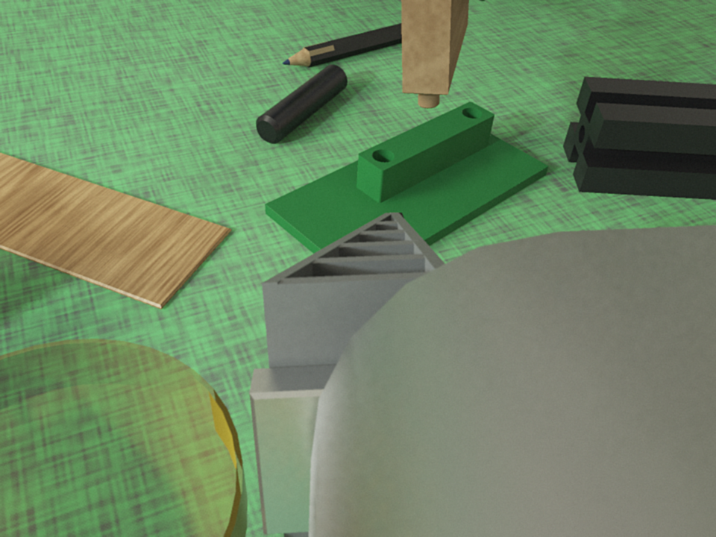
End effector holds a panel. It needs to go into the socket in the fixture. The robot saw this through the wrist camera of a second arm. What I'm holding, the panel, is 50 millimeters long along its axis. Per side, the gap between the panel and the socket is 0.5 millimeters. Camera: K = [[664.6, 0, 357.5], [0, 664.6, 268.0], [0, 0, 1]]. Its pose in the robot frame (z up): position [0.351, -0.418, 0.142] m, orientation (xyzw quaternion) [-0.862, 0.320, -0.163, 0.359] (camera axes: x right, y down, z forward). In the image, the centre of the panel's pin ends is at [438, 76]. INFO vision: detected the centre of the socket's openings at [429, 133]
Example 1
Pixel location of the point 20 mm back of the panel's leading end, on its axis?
[439, 13]
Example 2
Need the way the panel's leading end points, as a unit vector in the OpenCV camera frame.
[0.05, 0.79, 0.61]
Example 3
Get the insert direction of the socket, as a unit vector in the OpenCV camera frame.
[-0.05, 0.72, 0.69]
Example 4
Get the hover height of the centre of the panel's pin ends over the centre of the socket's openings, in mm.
22 mm
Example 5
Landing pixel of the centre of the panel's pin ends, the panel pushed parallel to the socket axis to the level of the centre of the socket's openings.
[429, 133]
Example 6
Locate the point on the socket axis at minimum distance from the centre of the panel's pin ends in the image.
[438, 76]
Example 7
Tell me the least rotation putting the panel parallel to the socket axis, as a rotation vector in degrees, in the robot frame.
[8, 0, 0]
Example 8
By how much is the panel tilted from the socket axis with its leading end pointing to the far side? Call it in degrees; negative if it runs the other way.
-5
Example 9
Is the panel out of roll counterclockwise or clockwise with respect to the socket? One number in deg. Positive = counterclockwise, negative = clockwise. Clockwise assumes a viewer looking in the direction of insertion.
35
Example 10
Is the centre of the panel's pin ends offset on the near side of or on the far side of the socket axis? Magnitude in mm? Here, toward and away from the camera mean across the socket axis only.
0 mm
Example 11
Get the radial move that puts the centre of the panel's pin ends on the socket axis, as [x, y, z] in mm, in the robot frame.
[0.2, 0.1, 0.0]
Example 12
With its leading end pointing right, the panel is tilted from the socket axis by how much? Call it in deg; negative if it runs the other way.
7
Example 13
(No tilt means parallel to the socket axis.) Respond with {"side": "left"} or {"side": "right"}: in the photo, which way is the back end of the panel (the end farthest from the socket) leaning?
{"side": "left"}
